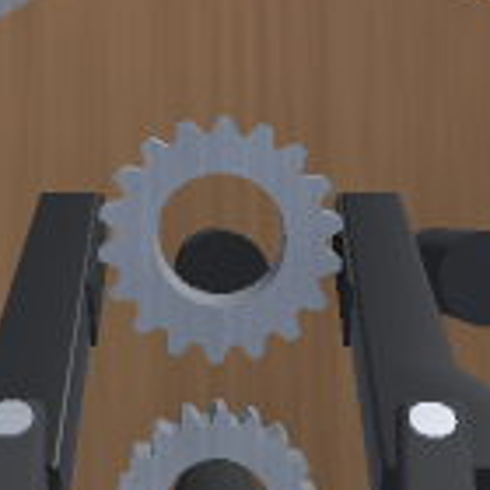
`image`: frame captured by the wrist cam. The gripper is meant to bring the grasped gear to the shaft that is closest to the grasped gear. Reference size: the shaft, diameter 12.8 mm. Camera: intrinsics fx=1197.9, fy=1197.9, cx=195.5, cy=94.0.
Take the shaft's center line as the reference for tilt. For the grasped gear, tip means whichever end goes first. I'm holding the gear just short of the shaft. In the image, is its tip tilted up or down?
Up
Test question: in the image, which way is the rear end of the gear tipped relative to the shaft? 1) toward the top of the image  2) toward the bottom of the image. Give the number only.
2
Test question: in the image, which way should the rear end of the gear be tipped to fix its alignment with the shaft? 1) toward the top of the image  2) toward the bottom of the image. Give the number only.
1
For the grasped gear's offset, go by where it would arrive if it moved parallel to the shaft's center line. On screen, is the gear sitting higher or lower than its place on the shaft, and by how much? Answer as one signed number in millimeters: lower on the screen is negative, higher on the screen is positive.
+6.3 mm
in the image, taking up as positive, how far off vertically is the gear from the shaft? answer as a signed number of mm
+6.3 mm
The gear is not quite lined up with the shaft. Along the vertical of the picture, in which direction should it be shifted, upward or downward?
Downward
